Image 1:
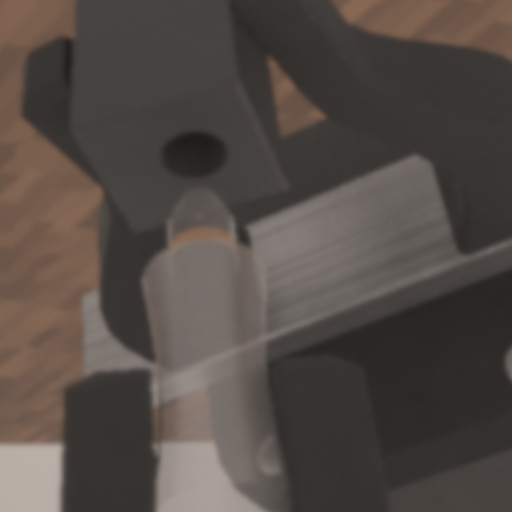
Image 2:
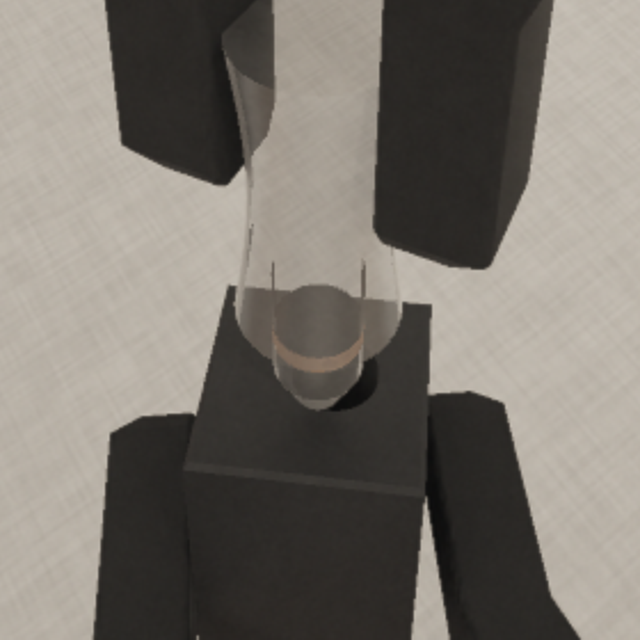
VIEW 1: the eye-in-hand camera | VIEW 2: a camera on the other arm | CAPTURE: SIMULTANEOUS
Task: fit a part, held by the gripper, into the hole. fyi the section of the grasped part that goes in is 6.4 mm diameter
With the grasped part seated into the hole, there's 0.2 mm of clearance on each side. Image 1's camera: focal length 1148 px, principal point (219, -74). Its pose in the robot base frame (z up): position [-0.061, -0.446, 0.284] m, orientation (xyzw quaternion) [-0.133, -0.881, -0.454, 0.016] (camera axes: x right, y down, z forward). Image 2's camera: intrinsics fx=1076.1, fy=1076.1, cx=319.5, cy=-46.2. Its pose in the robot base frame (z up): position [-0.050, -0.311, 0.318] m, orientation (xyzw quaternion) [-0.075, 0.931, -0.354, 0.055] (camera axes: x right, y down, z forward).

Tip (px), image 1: (198, 198)
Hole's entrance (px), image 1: (194, 155)
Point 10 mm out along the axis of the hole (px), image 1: (200, 236)
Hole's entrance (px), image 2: (335, 372)
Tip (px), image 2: (317, 391)
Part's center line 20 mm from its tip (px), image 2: (319, 188)
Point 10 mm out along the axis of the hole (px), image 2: (337, 282)
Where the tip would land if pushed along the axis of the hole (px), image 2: (317, 411)
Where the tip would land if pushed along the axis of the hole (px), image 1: (197, 180)
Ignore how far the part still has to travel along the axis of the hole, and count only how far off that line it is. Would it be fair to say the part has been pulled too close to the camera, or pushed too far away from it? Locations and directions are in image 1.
pushed
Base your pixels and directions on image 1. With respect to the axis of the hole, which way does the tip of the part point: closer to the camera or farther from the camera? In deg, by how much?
0 degrees
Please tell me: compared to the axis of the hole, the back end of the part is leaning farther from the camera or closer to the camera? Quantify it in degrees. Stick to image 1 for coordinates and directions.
0 degrees
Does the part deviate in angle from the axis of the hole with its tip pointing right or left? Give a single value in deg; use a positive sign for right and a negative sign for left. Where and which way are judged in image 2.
0
